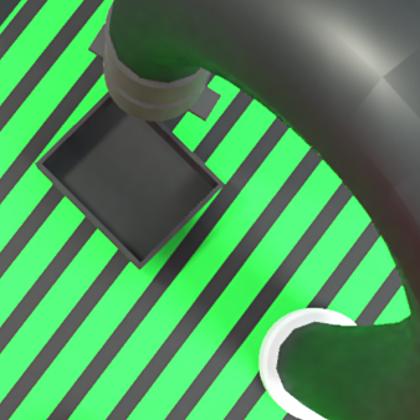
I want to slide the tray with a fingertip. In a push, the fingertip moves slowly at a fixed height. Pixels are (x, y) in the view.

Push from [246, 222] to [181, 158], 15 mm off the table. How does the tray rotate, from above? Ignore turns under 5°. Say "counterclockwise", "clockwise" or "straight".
counterclockwise
